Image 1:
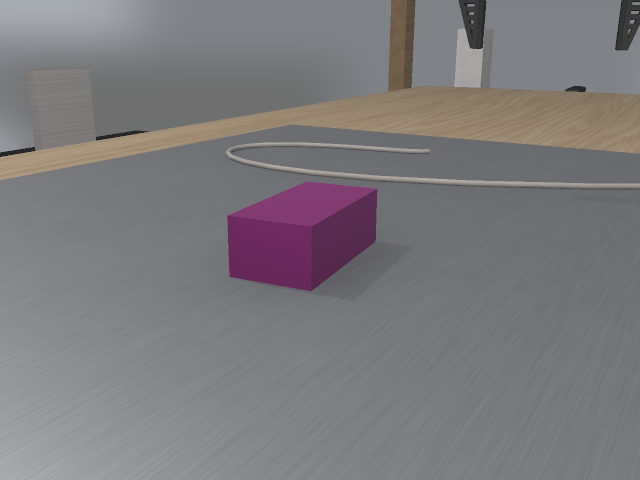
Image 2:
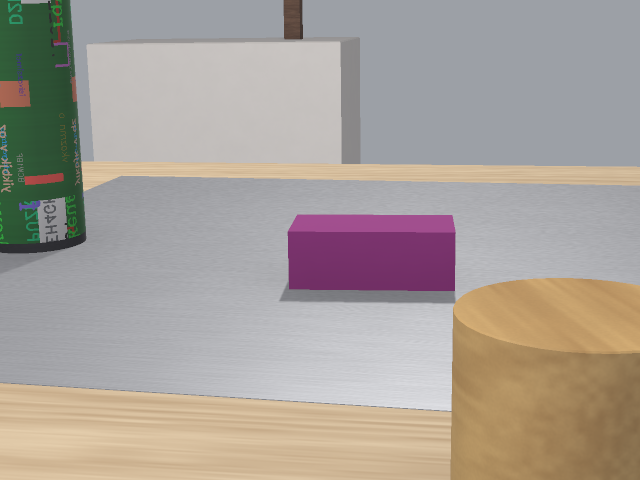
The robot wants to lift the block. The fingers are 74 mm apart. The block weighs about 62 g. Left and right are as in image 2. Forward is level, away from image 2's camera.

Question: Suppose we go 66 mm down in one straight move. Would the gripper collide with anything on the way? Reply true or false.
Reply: false
